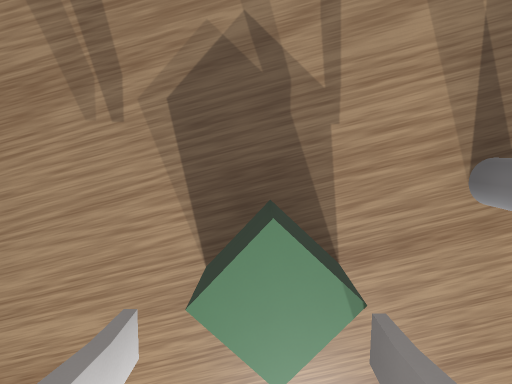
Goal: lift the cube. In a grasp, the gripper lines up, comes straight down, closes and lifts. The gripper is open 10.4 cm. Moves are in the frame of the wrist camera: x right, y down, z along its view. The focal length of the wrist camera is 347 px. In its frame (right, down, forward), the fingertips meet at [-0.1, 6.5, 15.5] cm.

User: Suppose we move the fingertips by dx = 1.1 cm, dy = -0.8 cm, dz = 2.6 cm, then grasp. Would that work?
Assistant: Yes
